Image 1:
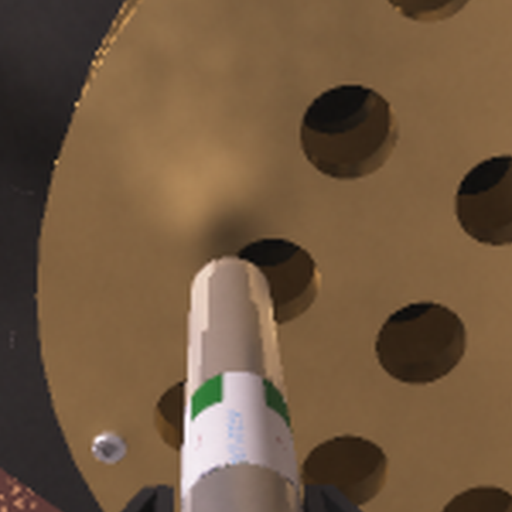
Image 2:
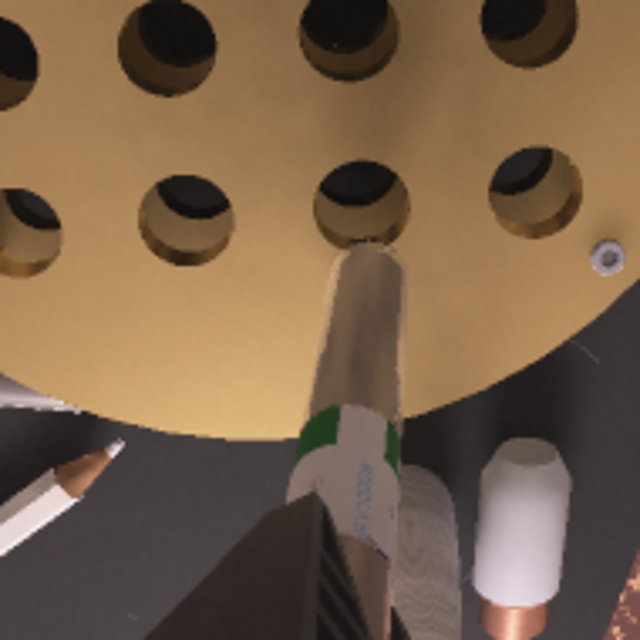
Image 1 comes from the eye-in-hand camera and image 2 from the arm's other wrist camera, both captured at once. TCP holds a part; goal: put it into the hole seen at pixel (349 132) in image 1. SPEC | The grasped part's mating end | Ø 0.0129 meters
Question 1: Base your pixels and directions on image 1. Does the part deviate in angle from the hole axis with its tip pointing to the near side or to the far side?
far side

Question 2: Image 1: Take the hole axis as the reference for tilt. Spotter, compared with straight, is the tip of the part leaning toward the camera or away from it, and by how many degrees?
Away from the camera, 7°

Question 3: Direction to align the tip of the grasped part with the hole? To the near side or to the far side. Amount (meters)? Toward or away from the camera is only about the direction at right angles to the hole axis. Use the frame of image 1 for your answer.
0.020 m to the near side

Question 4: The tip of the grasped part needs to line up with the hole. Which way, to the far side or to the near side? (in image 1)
near side
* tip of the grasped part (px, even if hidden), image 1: [230, 293]
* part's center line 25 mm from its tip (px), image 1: [232, 344]
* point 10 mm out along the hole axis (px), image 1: [356, 151]
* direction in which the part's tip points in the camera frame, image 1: [0.01, -0.14, 0.99]
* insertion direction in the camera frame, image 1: [0.00, -0.26, 0.97]
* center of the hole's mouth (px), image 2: [186, 221]
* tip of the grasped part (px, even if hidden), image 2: [370, 275]
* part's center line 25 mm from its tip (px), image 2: [361, 346]
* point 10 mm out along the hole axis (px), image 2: [180, 240]
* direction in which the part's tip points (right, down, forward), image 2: [0.10, -0.32, 0.94]
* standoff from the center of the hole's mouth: 0.011 m
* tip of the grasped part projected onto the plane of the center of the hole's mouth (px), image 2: [366, 252]
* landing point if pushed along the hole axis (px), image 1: [228, 266]

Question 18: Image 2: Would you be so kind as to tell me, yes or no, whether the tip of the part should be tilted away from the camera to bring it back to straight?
Yes

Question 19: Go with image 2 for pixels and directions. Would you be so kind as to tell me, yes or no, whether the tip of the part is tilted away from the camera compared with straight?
No
